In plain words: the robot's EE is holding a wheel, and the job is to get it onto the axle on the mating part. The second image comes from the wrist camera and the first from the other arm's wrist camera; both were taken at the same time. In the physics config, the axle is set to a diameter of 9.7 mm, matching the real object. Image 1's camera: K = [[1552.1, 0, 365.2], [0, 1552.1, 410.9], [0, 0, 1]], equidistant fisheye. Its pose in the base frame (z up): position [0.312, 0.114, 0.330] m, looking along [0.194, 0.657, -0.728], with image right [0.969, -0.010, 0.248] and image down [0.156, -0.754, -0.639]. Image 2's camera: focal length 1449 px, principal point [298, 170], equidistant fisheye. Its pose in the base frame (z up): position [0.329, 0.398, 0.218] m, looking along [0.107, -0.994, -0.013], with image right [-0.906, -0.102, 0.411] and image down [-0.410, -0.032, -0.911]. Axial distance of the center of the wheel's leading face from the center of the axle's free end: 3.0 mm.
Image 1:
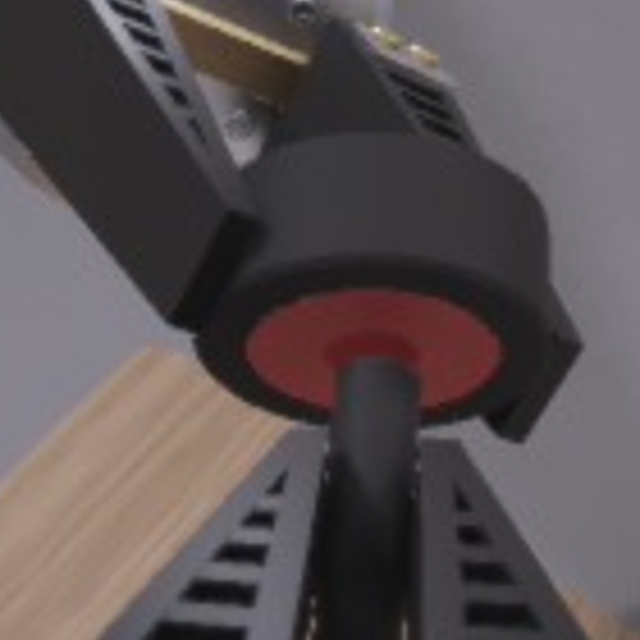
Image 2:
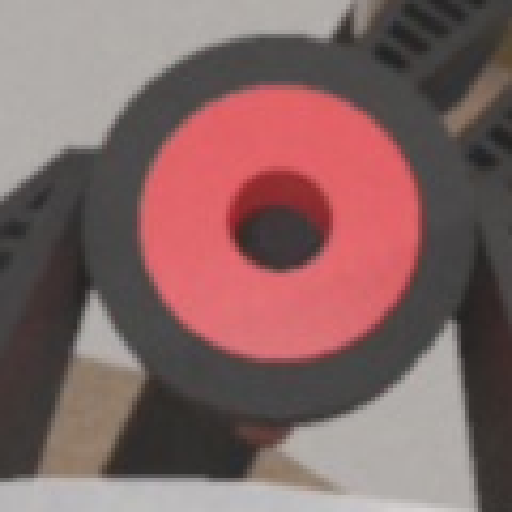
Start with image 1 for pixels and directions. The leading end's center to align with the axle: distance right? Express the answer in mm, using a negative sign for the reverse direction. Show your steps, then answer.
Leading end at [373, 356], axle at [379, 369]
Gap along the axis ≈ 3.0 mm
Pushed straight on, it lands at [370, 380]
Its miss has a component of 7.8 px left
Scale that way ≈ 8.99 px/mm
Offset = 7.8 / 8.99 = 0.9 mm
Final answer: 0.9
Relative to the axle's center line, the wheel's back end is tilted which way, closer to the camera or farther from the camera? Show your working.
Leading end at [373, 356]
10 mm back along its center line: [374, 280]
If it were straight, that would be at [379, 276]
The difference has a component of 3.6 px farther from the camera
At about 3.79 px/mm, that's 3.6 / 3.79 = 0.9 mm
Its back end leans asin(0.9 / 10) = 5° that way, so its leading end points closer to the camera
Final answer: Farther
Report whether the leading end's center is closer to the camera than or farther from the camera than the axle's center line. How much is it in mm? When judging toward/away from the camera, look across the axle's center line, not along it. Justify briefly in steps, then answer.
Image 1: leading end at [373, 356], axle at [379, 369]
Image 2: leading end at [277, 250], axle at [288, 231]
Let g be the gap along the axis, d the offset away from image 1's camera, and s the offset to the right in image 1
s ≈ -0.9 mm
In image 1 it looks 1.5 mm out along the axis: 0.92 g - 0.39 d = 1.5
In image 2 it looks -2.3 mm out along the axis: 0.31 g - 0.82 d + 0.48 s = -2.3
Solving: g = 3.1 mm, d = 3.4 mm
Final answer: Farther, 3.4 mm
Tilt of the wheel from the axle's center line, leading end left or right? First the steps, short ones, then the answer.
Leading end at [373, 356]
10 mm back along its center line: [374, 280]
If it were straight, that would be at [379, 276]
The difference has a component of 4.4 px left
At about 8.64 px/mm, that's 4.4 / 8.64 = 0.5 mm
Its back end leans asin(0.5 / 10) = 3° that way, so its leading end points right
Final answer: Right
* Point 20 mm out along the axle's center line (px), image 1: [392, 210]
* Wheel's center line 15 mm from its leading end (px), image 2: [279, 222]
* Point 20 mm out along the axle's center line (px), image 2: [296, 172]
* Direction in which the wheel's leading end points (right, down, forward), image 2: [-0.03, 0.25, 0.97]
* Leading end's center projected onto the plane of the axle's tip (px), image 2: [276, 258]
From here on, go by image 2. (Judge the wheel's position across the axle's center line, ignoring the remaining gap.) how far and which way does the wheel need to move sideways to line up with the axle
1.0 mm right
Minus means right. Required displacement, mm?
-1.0 mm
